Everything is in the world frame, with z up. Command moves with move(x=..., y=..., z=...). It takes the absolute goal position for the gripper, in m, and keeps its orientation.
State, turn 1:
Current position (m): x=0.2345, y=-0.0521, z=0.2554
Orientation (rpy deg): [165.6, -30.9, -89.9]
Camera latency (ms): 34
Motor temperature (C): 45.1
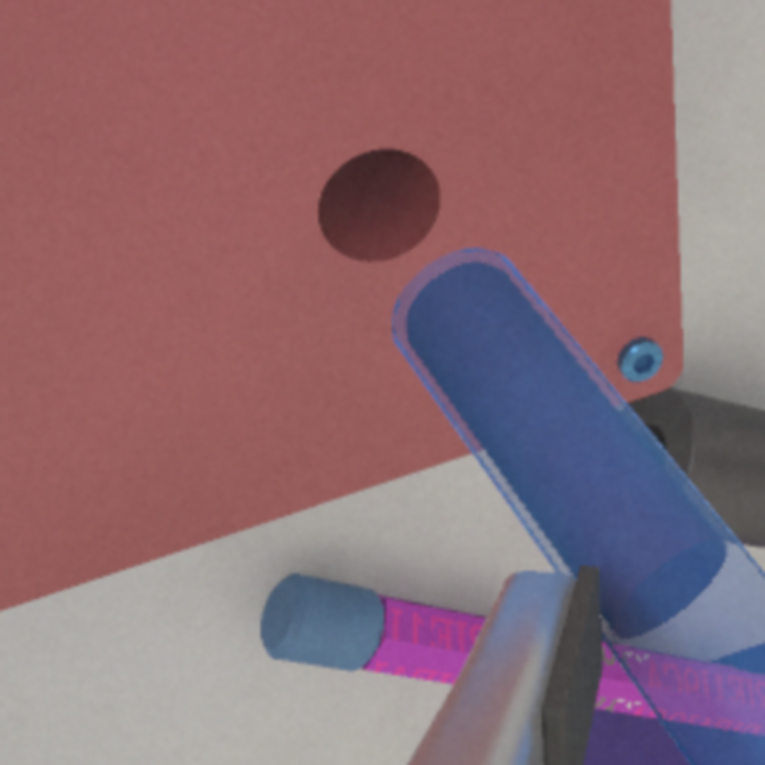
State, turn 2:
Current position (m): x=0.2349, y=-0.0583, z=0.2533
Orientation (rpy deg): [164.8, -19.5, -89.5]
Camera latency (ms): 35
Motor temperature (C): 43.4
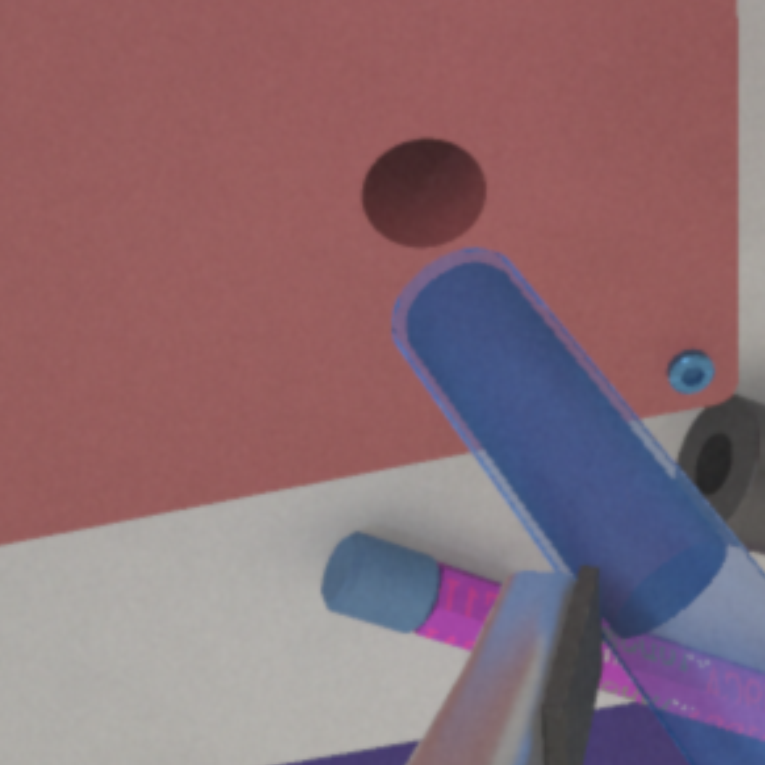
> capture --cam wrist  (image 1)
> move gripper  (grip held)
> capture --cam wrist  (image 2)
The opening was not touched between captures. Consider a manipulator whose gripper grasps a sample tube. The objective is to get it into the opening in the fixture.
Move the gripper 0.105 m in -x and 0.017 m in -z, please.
move(x=0.1299, y=-0.0583, z=0.2363)
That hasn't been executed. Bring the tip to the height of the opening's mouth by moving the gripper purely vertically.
move(x=0.2349, y=-0.0583, z=0.2326)
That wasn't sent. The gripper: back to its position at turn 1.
move(x=0.2345, y=-0.0521, z=0.2554)
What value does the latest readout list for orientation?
[164.8, -19.5, -89.5]
